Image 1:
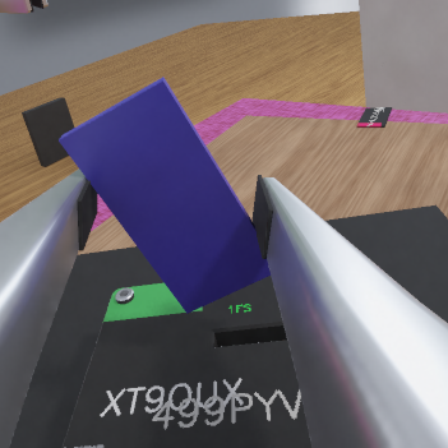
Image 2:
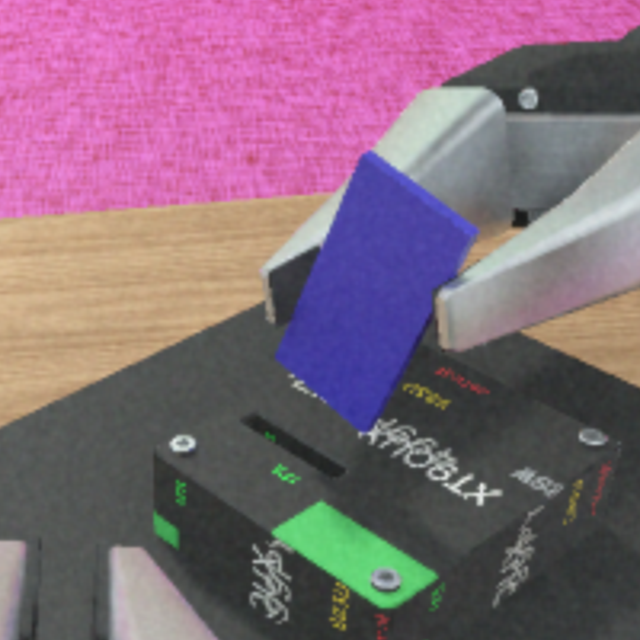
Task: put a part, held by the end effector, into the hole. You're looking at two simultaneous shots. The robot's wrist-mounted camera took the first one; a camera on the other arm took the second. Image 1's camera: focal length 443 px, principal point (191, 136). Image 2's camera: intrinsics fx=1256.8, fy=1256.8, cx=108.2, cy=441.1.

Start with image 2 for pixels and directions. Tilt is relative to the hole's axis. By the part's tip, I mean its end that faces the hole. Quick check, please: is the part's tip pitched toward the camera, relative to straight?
No
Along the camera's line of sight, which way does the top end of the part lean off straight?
Toward the camera
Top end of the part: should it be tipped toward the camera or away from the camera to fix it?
away
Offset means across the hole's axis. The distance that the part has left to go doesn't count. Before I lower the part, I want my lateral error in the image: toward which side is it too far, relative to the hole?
The right.
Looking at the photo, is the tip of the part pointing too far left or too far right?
It's pointing too far left.
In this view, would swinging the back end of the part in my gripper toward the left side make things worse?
No
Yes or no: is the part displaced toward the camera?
Yes
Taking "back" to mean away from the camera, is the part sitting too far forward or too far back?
too far forward
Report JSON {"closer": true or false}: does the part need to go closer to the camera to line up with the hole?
{"closer": false}
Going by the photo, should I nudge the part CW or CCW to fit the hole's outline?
Nudge it 4° CW.
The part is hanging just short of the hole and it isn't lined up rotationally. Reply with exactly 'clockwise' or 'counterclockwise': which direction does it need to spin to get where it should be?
clockwise
